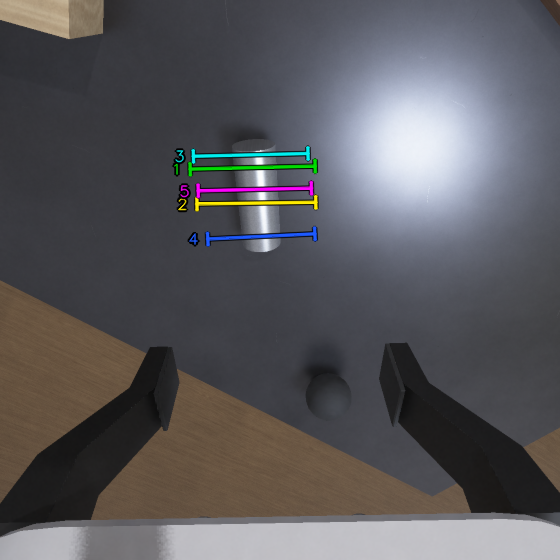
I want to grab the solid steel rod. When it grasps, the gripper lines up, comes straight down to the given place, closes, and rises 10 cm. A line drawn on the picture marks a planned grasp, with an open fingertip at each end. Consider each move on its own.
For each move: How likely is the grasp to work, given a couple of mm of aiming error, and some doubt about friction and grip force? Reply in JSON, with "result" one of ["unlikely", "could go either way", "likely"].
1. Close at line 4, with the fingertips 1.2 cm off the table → {"result": "likely"}
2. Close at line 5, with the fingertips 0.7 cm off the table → {"result": "likely"}
